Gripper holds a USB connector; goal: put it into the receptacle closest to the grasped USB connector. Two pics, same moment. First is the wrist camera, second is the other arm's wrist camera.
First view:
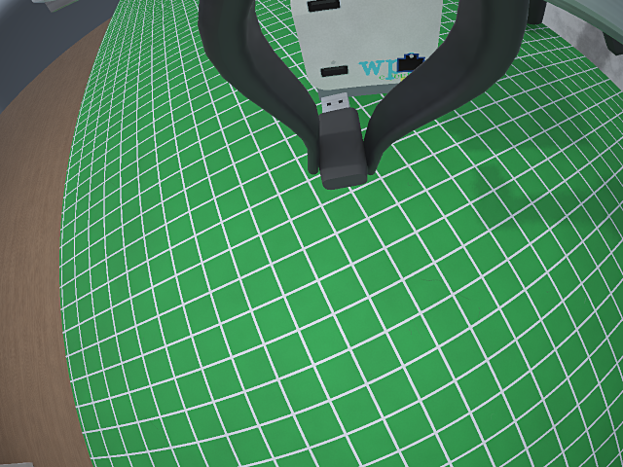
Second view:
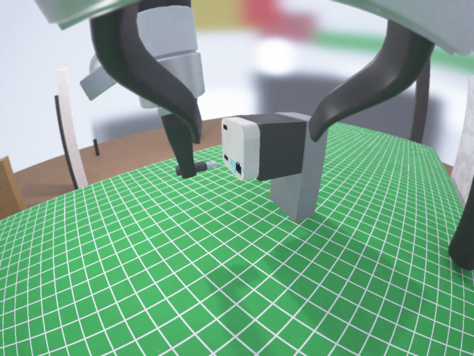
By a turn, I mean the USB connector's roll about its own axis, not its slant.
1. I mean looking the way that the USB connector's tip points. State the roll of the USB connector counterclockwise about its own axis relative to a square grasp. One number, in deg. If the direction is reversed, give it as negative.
18

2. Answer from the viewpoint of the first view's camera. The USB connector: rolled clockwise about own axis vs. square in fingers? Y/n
no
